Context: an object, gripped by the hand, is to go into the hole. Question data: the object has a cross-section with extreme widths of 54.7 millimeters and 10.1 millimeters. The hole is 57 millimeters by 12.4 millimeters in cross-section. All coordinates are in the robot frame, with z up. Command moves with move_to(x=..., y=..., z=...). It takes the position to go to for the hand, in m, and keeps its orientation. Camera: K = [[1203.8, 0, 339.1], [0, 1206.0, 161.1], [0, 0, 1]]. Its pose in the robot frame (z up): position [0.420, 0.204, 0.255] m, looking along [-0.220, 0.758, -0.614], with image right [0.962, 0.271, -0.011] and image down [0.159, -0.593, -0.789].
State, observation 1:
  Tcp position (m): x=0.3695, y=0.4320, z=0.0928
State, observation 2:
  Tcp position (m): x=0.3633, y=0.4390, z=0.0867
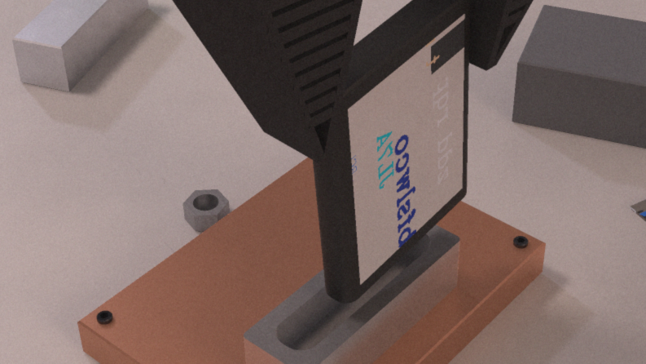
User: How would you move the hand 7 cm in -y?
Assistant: move_to(x=0.3633, y=0.3690, z=0.0867)
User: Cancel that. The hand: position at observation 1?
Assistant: x=0.3695, y=0.4320, z=0.0928
